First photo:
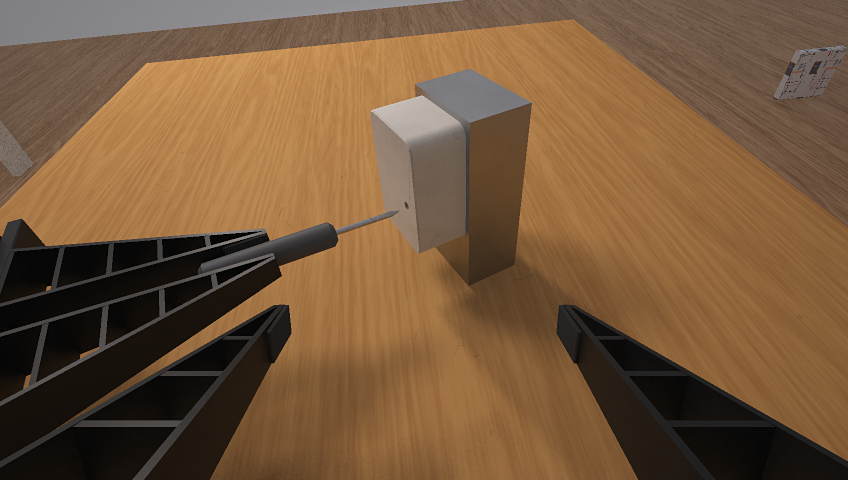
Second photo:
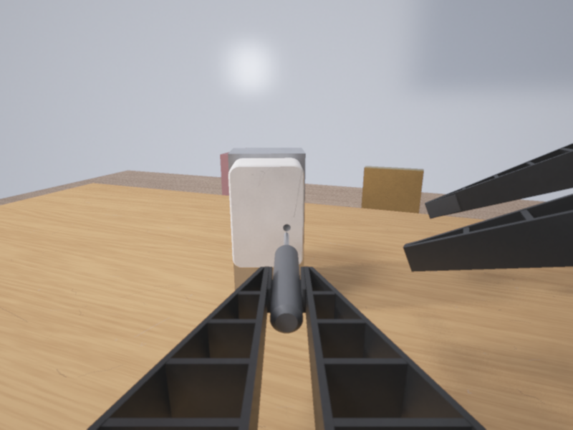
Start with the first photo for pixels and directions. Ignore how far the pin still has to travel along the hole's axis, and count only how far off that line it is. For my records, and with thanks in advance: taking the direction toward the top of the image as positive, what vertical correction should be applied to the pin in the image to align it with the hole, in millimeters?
+1 mm

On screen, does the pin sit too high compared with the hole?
No

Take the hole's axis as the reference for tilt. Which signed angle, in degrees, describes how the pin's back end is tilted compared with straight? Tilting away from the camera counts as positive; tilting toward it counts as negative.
+2°

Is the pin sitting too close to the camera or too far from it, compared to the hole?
Too far

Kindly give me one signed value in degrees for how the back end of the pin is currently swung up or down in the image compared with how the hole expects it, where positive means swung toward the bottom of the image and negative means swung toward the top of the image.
-2°
